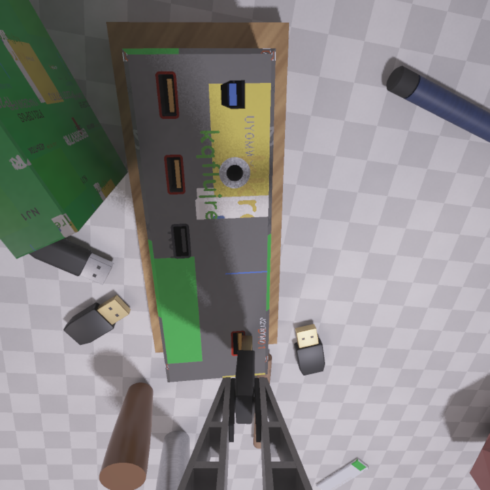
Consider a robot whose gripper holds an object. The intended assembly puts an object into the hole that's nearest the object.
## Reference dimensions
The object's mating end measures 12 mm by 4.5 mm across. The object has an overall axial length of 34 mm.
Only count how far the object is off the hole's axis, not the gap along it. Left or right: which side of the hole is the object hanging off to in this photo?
right
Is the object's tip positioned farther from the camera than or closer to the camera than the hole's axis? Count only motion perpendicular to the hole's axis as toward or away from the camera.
Farther
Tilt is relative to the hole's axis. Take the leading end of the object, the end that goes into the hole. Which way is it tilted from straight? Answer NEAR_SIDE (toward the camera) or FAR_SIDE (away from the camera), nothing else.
FAR_SIDE
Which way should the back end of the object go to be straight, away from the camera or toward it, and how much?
Away from the camera, 3 degrees.
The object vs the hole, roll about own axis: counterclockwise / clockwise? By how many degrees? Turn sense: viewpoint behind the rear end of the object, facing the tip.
Clockwise, 1°
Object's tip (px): [247, 346]
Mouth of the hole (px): [238, 343]
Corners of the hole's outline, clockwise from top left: [232, 332], [243, 331], [243, 353], [233, 354]
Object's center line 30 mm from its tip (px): [244, 400]
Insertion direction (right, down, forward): [-0.10, -0.42, 0.90]
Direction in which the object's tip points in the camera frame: [0.04, -0.38, 0.92]
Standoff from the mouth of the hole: 0.7 mm
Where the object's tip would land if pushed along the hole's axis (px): [247, 345]
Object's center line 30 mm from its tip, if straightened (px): [256, 402]
